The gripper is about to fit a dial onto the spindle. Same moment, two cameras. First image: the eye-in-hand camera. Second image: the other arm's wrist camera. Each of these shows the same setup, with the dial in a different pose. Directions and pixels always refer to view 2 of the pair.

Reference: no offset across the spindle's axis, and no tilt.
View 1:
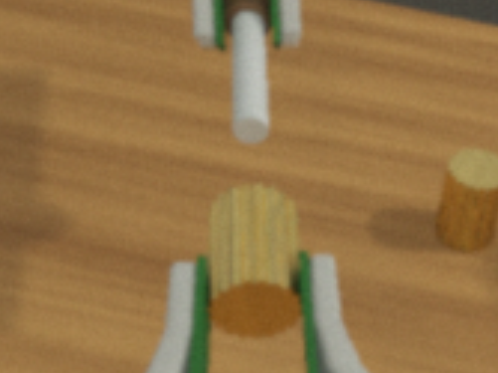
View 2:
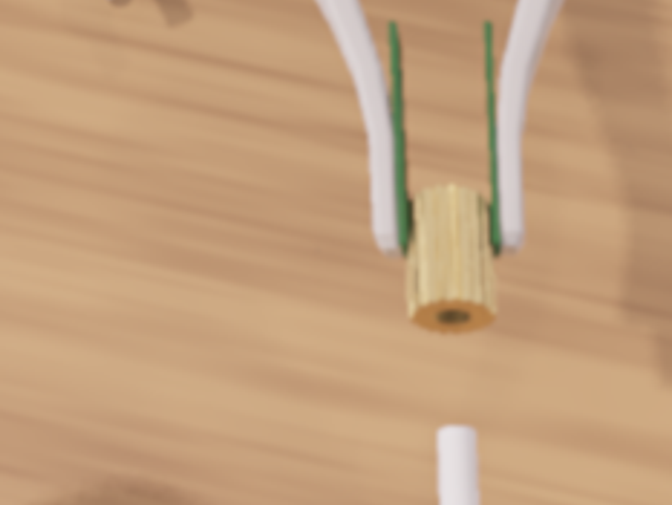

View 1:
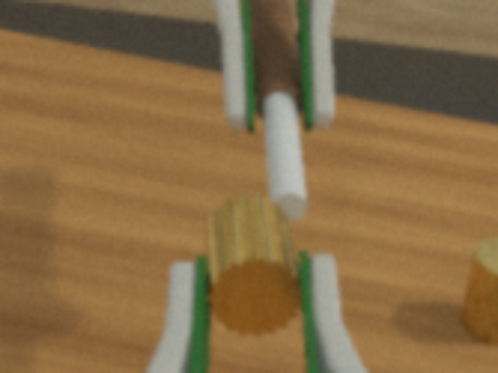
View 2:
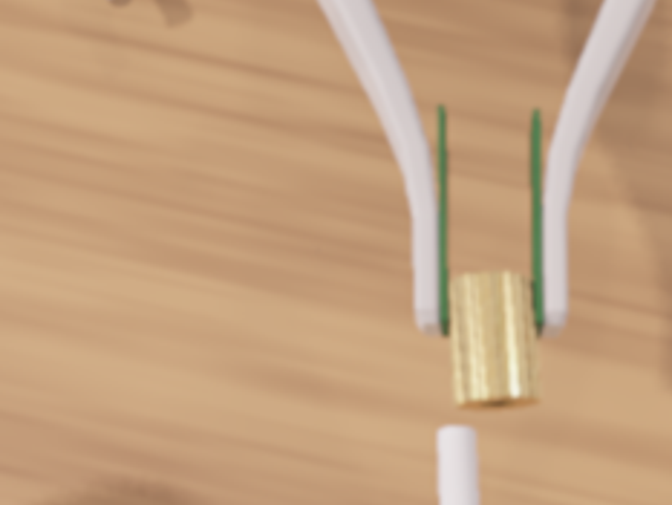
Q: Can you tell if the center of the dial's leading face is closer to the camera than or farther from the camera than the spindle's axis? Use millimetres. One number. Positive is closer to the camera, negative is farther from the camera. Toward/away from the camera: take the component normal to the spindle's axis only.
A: -0.7
